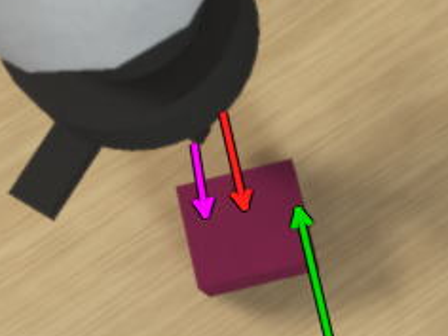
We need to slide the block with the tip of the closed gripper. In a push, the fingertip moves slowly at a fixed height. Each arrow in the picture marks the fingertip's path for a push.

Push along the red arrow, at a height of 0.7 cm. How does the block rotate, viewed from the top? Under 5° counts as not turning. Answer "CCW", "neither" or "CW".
neither
